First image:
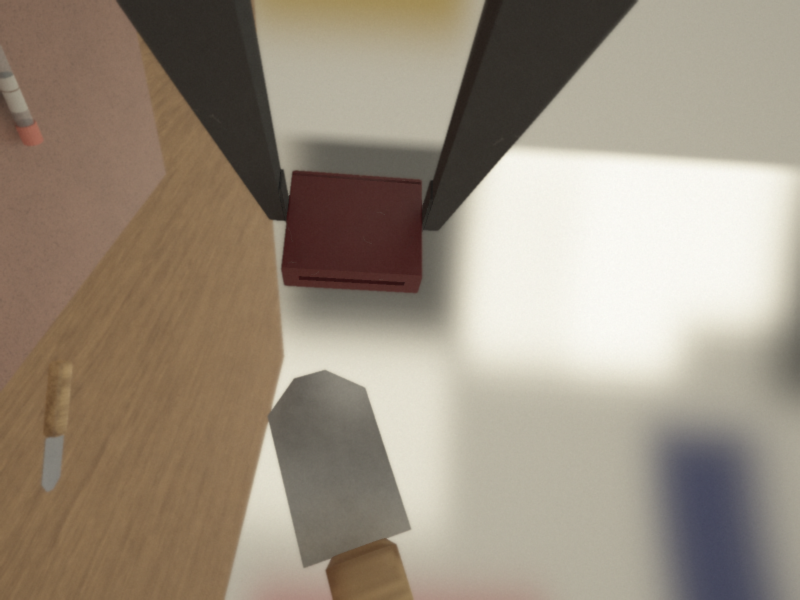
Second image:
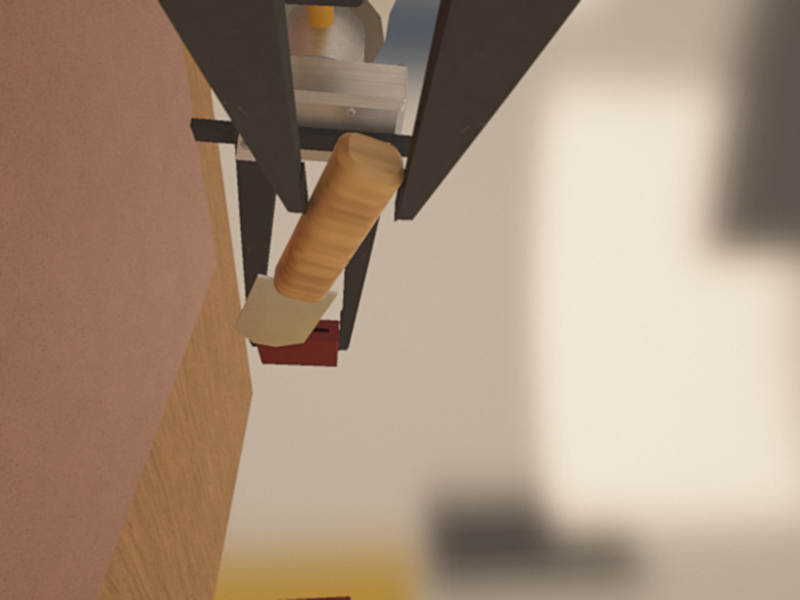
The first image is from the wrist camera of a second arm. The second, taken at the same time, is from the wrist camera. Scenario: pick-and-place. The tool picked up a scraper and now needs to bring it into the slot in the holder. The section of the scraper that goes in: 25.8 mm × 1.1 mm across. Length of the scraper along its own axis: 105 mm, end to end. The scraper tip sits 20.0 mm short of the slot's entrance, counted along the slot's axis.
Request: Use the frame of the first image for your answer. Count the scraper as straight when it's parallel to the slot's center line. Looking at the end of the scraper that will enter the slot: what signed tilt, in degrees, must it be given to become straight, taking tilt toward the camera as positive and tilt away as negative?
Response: 5°

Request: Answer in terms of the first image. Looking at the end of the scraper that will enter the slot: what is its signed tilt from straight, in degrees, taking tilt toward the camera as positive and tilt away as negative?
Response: -5°

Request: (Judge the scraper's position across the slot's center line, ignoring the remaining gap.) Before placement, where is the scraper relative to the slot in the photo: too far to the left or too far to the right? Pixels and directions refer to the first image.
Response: It's too far to the left.

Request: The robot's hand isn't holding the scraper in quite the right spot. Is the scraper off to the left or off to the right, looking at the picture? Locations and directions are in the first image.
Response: It's off to the left.

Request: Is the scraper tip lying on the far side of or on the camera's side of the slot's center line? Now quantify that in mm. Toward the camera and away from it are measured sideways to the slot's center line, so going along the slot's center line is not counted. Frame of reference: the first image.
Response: Far side, 16.5 mm

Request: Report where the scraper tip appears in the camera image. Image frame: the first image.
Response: (309,374)

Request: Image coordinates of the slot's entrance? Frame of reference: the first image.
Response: (351,280)

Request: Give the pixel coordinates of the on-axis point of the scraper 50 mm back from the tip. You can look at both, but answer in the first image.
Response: (365,574)

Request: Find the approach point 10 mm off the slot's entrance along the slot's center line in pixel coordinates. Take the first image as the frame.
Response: (350,317)

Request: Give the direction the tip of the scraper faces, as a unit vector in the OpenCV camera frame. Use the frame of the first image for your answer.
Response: [-0.32, -0.84, 0.43]

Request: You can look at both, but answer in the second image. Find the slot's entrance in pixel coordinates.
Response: (297,329)

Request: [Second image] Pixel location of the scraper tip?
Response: (264,344)

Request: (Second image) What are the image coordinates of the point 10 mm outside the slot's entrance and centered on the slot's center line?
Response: (295,318)

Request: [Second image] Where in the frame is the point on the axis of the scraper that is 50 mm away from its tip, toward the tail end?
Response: (304,275)

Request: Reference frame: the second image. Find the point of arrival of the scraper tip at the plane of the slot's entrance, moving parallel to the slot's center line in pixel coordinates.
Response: (269,363)

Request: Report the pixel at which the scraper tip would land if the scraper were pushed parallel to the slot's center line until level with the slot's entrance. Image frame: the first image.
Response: (315,305)

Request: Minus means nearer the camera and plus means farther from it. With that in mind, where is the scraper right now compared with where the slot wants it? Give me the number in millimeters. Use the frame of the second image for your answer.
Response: -13.0 mm

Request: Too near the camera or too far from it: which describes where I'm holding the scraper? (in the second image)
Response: Too near the camera.
